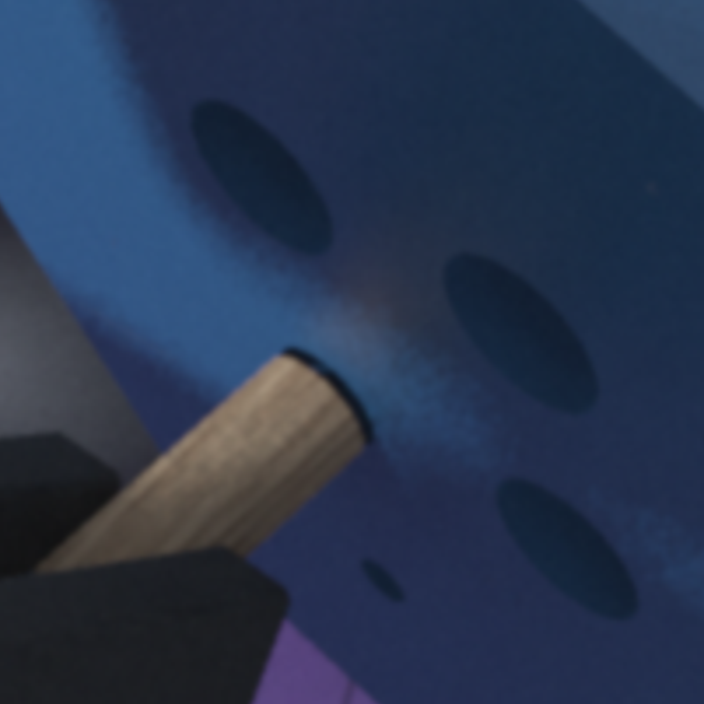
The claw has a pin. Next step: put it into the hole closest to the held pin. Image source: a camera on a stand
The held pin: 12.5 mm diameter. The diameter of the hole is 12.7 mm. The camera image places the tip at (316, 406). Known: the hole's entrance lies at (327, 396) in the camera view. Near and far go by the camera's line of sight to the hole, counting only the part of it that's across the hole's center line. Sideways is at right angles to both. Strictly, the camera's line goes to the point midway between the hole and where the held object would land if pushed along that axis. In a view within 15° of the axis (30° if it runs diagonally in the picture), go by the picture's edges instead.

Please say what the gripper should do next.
It's lined up and straight, so slide it straight in.
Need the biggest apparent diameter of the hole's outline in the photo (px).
129 px
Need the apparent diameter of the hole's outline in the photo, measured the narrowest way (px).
45 px
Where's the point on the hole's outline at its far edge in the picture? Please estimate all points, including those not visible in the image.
(310, 411)
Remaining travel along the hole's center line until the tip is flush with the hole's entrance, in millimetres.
1.5 mm
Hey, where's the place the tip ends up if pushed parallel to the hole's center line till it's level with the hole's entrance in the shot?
(327, 396)
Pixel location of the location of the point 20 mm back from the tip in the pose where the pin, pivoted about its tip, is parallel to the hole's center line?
(166, 541)
